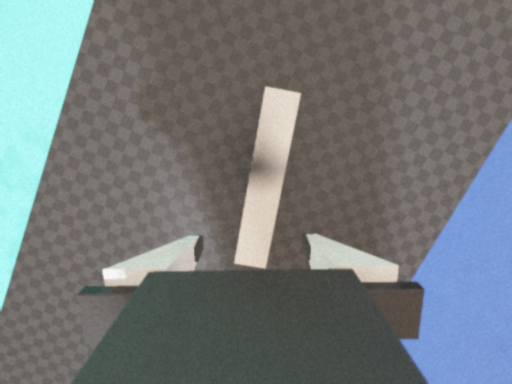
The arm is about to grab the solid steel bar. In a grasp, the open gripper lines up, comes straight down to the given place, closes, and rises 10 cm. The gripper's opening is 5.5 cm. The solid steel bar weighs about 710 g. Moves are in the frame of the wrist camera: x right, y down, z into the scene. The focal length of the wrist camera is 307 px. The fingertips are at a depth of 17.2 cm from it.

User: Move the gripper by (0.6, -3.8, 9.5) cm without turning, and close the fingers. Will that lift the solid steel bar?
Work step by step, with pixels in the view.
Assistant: Open fingertips: (229, 180) and (292, 179)
Their height above the table: 1.6 cm
Way in: clear.
The fingers overlap it by 0.4 cm from their tips.
Width at the pads: 3.0 cm
Once gripped, the pads press on it about 10° from head-on.
Weight: about 710 g
Center of mass: (265, 181), 0.3 cm horizontally from the middle of where it's gripped
The pads can hold that.
Answer: Yes.

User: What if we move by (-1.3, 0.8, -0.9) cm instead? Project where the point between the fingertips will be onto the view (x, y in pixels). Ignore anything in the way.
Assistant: (228, 258)

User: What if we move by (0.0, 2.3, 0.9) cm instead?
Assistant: (252, 277)

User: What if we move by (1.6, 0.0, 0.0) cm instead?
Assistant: (280, 241)

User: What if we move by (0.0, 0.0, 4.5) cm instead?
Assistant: (253, 231)
